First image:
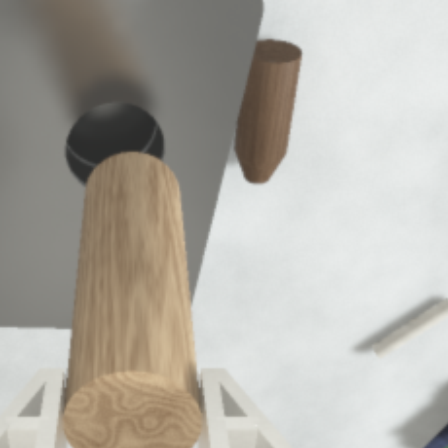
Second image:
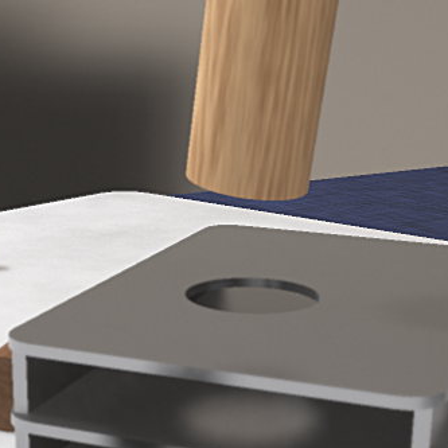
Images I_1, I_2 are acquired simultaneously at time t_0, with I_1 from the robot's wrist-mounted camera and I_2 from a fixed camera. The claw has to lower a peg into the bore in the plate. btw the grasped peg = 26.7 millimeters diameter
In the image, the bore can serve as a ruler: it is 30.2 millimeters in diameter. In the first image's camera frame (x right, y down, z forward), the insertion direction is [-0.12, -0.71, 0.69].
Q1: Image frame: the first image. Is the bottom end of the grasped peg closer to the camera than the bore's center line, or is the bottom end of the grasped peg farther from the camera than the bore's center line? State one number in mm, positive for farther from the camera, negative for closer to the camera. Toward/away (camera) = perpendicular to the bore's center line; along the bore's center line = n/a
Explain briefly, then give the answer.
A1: The first image: tip at (132, 197), bore at (115, 150)
The second image: tip at (247, 181), bore at (252, 294)
Let g be the gap along the axis, d the offset away from the first image's camera, and s the offset to the right in the first image
s ≈ 1.8 mm
In the first image it looks 13.3 mm out along the axis: 0.49 g + 0.87 d - 0.01 s = 13.3
In the second image it looks 24.6 mm out along the axis: 0.96 g + 0.27 d - 0.01 s = 24.6
Solving: g = 25.4 mm, d = 1.0 mm
Answer: 1.0

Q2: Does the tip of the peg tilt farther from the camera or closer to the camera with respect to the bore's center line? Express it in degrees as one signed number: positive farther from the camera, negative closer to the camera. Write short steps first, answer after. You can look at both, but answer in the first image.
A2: If it were straight, the peg would be seen about 32° from end-on
It's seen about 27° from end-on
Its rear end leans 32 - 27 = 5° closer to the camera, so its tip points farther from the camera
Answer: 5

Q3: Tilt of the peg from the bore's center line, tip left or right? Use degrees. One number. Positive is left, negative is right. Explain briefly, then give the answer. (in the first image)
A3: Tip at (132, 197)
50 mm back along its center line: (132, 298)
If it were straight, that would be at (158, 311)
The difference has a component of 22.7 px left
At about 4.27 px/mm, that's 22.7 / 4.27 = 5.3 mm
Its rear end leans asin(5.3 / 50) = 6° that way, so its tip points right
Answer: -6

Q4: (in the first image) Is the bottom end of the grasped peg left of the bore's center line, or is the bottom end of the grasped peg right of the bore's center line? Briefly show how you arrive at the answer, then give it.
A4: Tip at (132, 197), bore at (115, 150)
Gap along the axis ≈ 25.2 mm
Pushed straight in, it lands at (122, 152)
Its miss has a component of 6.1 px right
Scale that way ≈ 3.32 px/mm
Offset = 6.1 / 3.32 = 1.8 mm
Answer: Right
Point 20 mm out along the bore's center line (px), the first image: (123, 185)
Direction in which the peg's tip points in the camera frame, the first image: [0.00, -0.66, 0.75]
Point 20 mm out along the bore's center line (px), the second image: (255, 206)
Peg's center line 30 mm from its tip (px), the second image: (266, 41)
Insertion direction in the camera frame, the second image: [-0.02, 0.96, 0.29]
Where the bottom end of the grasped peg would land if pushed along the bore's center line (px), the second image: (244, 293)

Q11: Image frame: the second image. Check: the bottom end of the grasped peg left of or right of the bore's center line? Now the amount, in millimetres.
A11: Left, 1.9 mm

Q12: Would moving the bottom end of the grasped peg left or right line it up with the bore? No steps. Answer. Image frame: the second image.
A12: Right
